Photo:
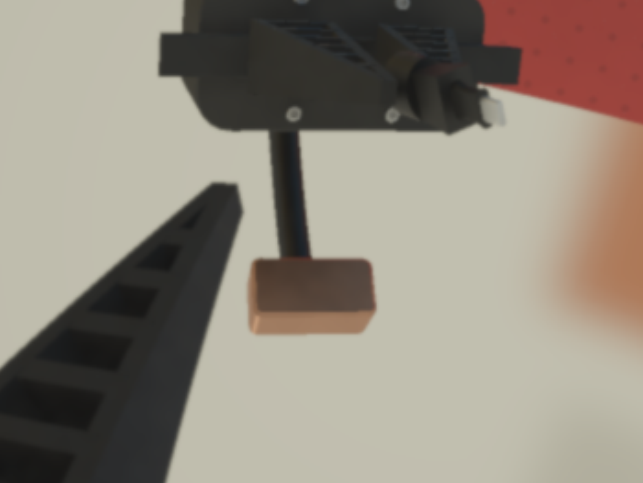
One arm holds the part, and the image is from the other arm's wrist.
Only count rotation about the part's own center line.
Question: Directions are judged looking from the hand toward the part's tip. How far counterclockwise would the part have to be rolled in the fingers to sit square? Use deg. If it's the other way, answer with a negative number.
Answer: 20
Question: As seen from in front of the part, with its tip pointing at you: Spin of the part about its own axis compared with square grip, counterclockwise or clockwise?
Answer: Counterclockwise
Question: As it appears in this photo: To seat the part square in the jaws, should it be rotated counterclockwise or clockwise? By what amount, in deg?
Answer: 20° clockwise
